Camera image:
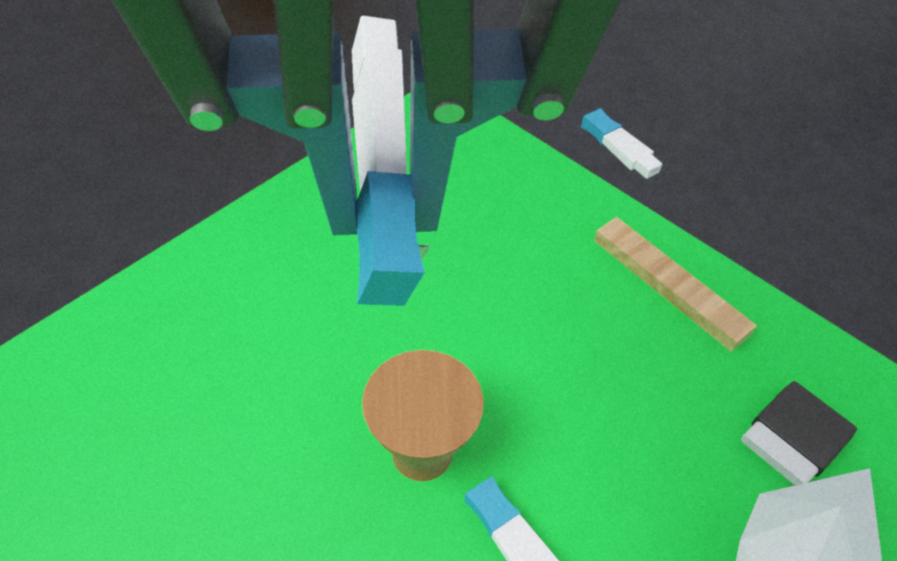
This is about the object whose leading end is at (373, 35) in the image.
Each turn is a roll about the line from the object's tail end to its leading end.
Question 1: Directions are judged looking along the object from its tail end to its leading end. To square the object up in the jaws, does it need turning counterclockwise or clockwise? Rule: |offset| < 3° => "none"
Counterclockwise
